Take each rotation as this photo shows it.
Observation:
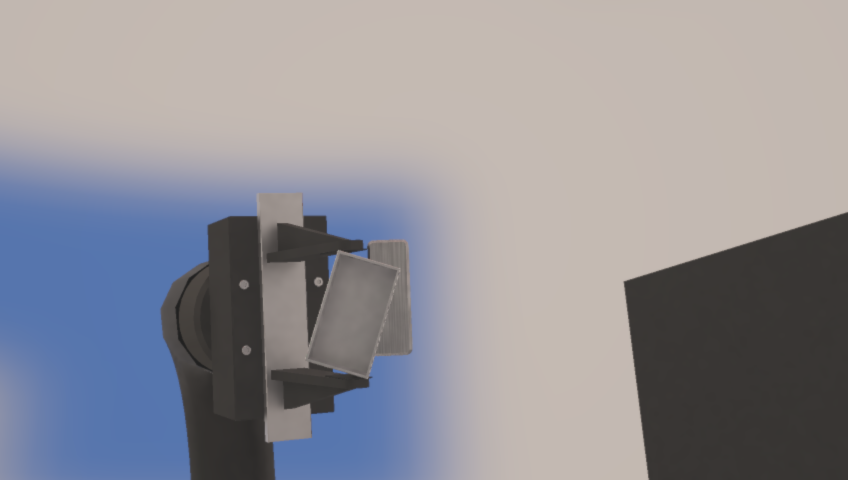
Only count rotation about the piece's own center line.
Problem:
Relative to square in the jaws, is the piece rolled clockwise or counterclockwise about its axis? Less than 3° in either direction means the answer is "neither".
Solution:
Clockwise
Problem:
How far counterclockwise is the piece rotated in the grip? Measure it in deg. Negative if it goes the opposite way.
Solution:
-19
